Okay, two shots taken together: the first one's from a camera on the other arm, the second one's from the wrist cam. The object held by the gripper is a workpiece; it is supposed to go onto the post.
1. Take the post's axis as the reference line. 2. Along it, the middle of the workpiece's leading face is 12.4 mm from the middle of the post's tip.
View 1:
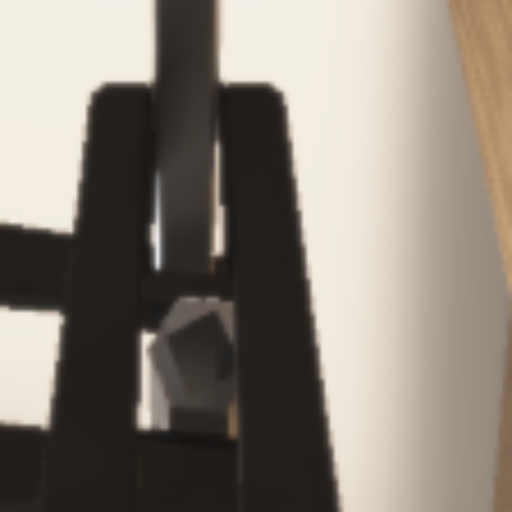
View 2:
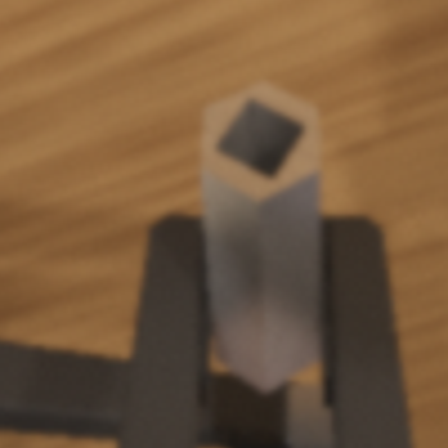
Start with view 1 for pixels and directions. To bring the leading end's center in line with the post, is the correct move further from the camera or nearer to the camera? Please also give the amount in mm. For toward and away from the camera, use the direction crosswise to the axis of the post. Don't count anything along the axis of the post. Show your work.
View 1: leading end at (203, 352), post at (186, 242)
View 2: leading end at (267, 330), post at (317, 412)
Let g be the gap along the axis, d the offset away from view 1's camera, and s the offset to the right in view 1
s ≈ 2.1 mm
In view 1 it looks 10.5 mm out along the axis: 0.54 g - 0.84 d + 0.01 s = 10.5
In view 2 it looks -3.9 mm across the axis (right is positive): 0.97 d + 0.24 s = -3.9
Solving: g = 12.3 mm, d = -4.5 mm
Answer: 4.5 mm further

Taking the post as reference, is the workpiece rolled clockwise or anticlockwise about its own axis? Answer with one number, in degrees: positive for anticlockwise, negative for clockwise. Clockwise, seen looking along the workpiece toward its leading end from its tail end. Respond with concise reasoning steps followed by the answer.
Across its leading end, its midline runs from (158, 376) to (247, 329)
Matched to the post, that would run from (154, 345) to (252, 358)
So it's rolled about 31° clockwise
Answer: -31

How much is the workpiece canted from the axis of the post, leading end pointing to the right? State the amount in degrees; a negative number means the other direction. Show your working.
Leading end at (203, 352)
10 mm back along its center line: (203, 394)
If it were straight, that would be at (202, 403)
The difference has a component of 0.7 px to the right
At about 8.46 px/mm, that's 0.7 / 8.46 = 0.1 mm
Its tail end leans asin(0.1 / 10) = 1° that way, so its leading end points to the left
Answer: -1

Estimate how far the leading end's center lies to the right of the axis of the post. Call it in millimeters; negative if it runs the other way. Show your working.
Leading end at (203, 352), post at (186, 242)
Gap along the axis ≈ 12.4 mm
Pushed straight on, it lands at (204, 284)
Its miss has a component of 18.7 px to the right
Scale that way ≈ 8.94 px/mm
Offset = 18.7 / 8.94 = 2.1 mm
Answer: 2.1

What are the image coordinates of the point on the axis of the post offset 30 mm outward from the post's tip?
(185, 397)

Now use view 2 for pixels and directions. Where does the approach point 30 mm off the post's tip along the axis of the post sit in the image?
(290, 253)

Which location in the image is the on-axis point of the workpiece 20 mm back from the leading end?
(263, 218)

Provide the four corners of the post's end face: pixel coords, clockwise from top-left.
(289, 384), (343, 381), (347, 442), (289, 446)

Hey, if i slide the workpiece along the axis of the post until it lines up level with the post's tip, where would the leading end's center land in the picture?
(279, 391)

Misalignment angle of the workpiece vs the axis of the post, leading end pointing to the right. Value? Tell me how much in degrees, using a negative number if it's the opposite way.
-5
